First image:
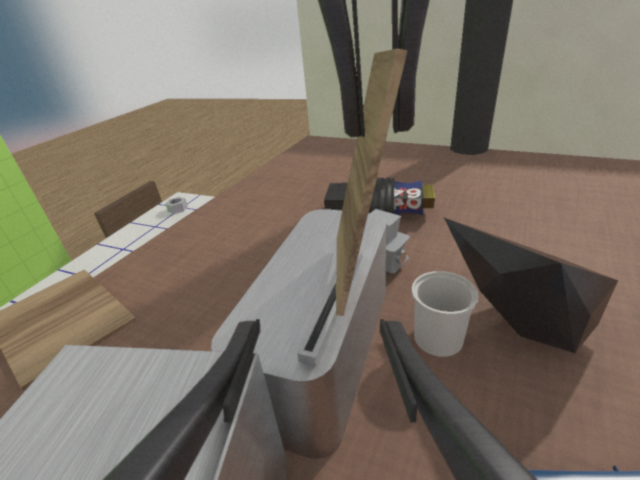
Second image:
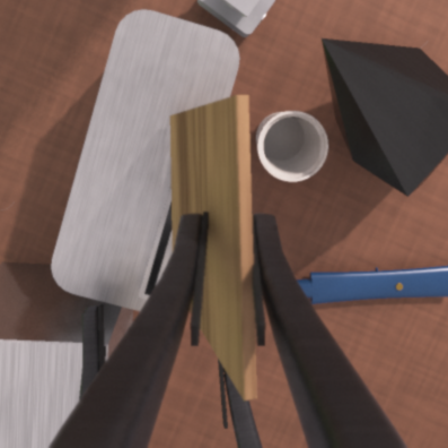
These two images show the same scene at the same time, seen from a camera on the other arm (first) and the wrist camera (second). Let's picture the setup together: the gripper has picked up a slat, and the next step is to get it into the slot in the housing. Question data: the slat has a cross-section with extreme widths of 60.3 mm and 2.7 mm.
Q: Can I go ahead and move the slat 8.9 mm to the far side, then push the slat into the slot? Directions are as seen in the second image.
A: Not yet. Swing the slat's rear end 11 degrees left and 11 degrees to the far side, pivoting on its leading end. Turn it 17 degrees clockwise, as seen from its rear end. Then make that move, and slide it straight in.
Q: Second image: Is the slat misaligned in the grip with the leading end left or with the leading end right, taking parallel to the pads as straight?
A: Left
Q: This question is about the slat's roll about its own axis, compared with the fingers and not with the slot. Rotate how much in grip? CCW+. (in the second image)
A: -2°
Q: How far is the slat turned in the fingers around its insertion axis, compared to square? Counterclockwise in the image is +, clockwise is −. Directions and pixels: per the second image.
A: 2°
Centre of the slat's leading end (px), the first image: (339, 270)
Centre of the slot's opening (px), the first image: (334, 292)
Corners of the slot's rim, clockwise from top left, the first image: (351, 249), (357, 250), (312, 352), (303, 350)
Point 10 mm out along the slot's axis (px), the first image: (333, 272)
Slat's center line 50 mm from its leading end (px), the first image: (365, 150)
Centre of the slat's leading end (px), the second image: (175, 198)
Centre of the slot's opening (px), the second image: (170, 218)
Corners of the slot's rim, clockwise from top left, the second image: (188, 139), (197, 141), (152, 296), (144, 294)
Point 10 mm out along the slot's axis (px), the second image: (168, 226)
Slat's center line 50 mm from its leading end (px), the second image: (208, 220)
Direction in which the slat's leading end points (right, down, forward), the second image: [-0.28, 0.07, 0.96]
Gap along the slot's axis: 4.2 mm
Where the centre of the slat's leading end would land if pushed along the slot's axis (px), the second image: (175, 195)
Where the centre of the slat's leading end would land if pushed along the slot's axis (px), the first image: (340, 278)
